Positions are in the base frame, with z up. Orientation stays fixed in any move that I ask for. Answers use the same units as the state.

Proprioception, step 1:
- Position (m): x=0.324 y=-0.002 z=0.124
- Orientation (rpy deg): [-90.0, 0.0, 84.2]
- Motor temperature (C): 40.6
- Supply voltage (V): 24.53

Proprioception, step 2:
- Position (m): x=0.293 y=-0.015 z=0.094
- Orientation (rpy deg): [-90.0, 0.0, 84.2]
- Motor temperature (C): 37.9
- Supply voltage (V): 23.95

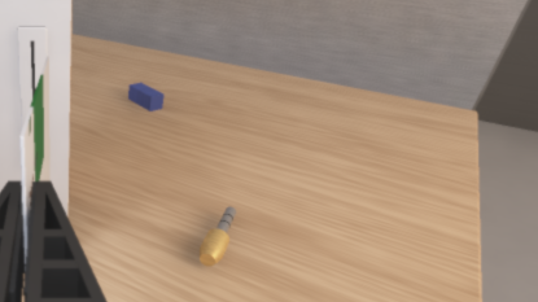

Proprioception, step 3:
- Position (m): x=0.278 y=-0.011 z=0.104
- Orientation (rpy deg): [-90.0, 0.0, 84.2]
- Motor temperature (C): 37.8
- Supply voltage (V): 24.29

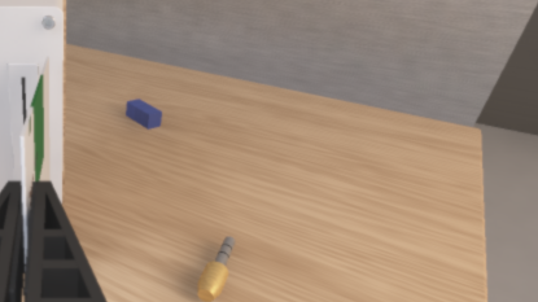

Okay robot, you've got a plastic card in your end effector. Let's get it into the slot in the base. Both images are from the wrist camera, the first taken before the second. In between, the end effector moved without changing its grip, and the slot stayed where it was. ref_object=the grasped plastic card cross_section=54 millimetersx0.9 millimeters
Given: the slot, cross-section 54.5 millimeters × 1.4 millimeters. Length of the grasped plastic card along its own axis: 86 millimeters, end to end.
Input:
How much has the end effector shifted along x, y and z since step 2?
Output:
x=-0.015 y=0.004 z=0.010

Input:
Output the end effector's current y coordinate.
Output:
-0.011 m
